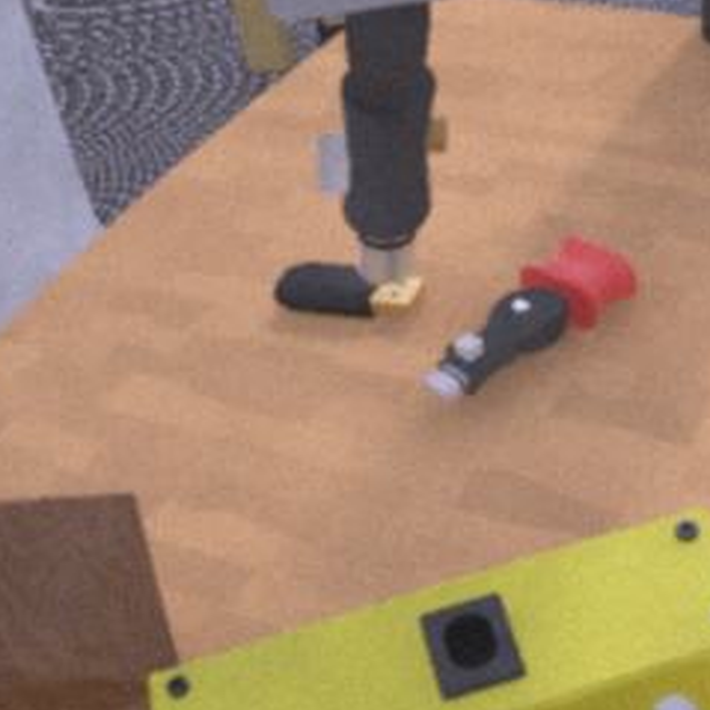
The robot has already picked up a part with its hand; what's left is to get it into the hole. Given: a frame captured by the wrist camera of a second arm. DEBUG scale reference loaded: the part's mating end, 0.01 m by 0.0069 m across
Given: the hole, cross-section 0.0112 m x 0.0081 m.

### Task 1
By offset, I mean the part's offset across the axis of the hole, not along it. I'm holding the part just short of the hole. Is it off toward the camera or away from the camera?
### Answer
It's off away from the camera.

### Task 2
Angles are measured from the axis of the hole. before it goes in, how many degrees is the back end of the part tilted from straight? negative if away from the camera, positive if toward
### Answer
+6°

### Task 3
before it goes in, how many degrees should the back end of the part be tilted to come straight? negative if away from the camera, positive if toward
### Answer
-6°

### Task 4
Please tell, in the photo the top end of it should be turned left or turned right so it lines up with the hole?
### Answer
left

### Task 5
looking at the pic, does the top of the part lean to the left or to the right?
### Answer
right

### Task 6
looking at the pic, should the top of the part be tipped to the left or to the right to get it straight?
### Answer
left

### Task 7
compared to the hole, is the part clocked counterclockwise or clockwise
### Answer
clockwise

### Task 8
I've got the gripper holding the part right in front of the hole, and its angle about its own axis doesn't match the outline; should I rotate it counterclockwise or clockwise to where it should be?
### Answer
Rotate it 11° counterclockwise.

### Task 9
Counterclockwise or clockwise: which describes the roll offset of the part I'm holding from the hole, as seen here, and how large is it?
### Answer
Clockwise, 11°.

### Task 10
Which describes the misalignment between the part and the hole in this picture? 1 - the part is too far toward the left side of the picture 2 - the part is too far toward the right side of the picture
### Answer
2

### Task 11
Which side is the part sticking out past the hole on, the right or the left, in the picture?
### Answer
right

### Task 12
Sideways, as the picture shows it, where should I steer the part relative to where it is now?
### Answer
Further left
